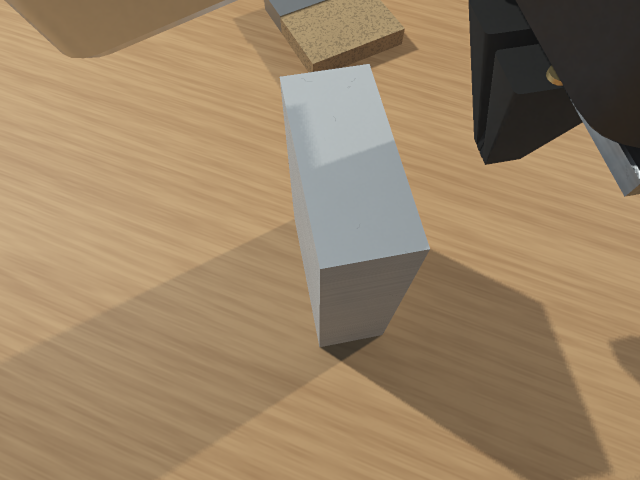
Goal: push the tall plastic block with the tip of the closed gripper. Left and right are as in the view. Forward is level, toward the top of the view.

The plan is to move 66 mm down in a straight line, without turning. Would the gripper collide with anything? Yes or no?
No
